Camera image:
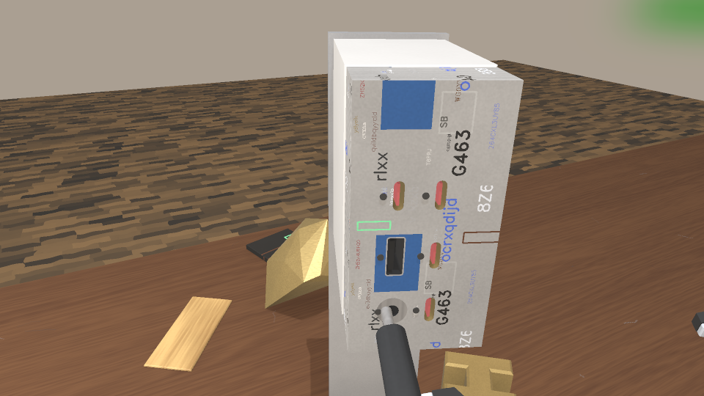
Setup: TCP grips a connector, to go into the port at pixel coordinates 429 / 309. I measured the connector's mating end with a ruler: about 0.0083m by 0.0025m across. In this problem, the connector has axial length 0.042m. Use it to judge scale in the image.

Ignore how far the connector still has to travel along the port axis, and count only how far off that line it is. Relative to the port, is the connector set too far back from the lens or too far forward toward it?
Too far forward toward the lens, 24.7 mm.

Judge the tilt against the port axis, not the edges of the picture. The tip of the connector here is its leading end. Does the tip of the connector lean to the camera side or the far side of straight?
It leans to the camera side, by 4°.

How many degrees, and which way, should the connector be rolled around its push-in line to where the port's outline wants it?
9° clockwise.

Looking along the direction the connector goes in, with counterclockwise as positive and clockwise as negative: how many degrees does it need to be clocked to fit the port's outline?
-9°

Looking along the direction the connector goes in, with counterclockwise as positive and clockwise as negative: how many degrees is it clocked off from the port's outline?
9°

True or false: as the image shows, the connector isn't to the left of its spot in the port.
False

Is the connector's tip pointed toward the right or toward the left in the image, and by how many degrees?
Toward the right, 2°

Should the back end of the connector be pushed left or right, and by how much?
Right, 2°

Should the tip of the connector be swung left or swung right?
It should be swung left.
